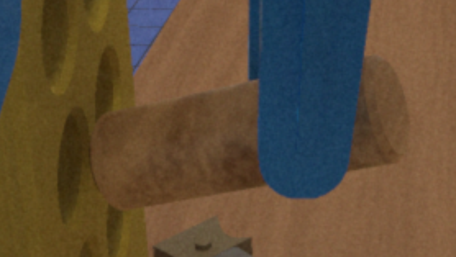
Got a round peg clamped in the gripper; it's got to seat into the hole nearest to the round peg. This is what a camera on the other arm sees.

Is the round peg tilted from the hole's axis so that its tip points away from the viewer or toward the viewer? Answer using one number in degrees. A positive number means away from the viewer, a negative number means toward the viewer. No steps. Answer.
+19

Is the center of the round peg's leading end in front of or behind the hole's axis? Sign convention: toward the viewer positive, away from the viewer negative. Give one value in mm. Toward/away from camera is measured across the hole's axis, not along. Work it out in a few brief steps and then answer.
Tip at (113, 161), hole at (75, 168)
Gap along the axis ≈ 6.2 mm
Pushed straight in, it lands at (82, 161)
Its miss has a component of 6.9 px away from the viewer
Scale that way ≈ 1.34 px/mm
Offset = 6.9 / 1.34 = 5.1 mm
=> -5.1

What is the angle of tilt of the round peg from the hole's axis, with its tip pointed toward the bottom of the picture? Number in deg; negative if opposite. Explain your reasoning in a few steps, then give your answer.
Tip at (113, 161)
50 mm back along its center line: (347, 115)
If it were straight, that would be at (369, 166)
The difference has a component of 48.6 px toward the top of the picture
At about 5.5 px/mm, that's 48.6 / 5.5 = 8.8 mm
Its tail end leans asin(8.8 / 50) = 10° that way, so its tip points toward the bottom of the picture
=> +10

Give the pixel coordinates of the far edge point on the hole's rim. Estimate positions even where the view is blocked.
(88, 168)

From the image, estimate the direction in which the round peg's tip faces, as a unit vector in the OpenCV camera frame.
[-0.88, 0.25, 0.41]
